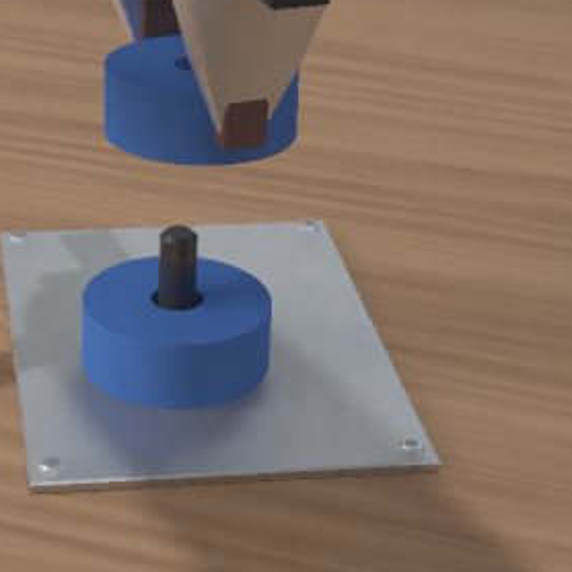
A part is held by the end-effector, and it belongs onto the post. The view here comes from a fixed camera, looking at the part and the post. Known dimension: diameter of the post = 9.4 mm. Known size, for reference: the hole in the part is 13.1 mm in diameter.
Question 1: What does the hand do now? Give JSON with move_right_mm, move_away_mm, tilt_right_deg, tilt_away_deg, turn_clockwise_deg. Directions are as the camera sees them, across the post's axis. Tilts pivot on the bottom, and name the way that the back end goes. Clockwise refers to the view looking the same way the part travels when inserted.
{"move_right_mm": -4.3, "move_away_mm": -3.4, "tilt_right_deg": 1, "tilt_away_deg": -3, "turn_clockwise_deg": 0}
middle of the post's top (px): (179, 231)
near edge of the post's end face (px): (178, 237)
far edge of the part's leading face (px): (200, 100)
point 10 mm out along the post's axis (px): (180, 194)
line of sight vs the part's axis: 70°
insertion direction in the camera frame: [-0.03, 0.95, 0.30]
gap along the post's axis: 25.1 mm
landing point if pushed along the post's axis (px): (196, 226)
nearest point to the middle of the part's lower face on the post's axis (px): (182, 136)
